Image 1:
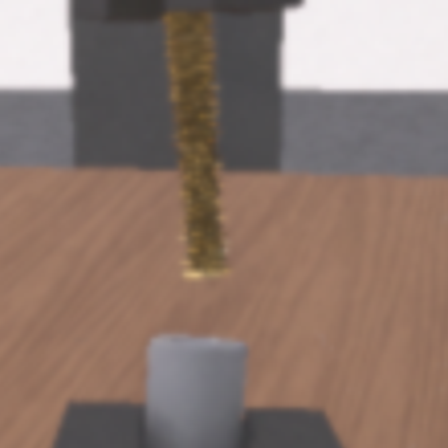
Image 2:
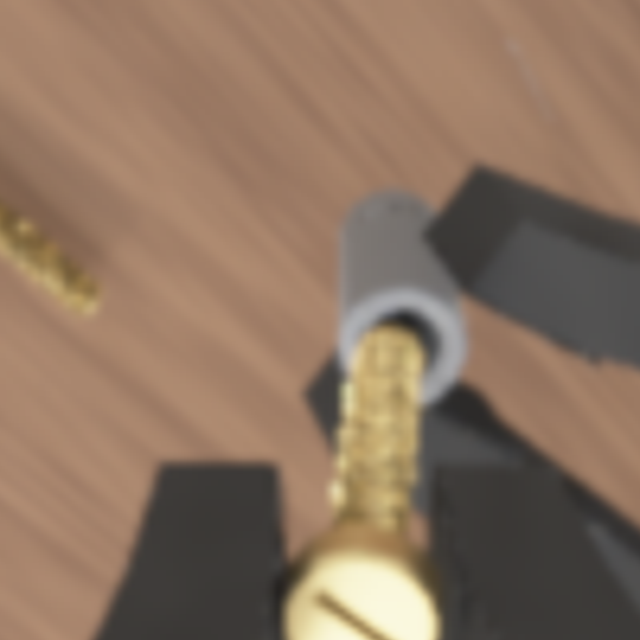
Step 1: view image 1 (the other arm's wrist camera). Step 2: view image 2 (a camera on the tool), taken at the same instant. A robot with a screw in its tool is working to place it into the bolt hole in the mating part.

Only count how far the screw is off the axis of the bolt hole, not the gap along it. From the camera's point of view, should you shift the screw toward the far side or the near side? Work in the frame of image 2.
The far side

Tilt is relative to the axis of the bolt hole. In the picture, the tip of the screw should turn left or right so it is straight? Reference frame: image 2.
left

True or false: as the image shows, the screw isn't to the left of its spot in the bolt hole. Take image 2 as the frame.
False

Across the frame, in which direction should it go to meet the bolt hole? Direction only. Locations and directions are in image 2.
right

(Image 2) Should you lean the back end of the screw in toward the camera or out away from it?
toward

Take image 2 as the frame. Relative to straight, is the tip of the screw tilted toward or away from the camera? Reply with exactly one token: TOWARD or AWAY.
TOWARD
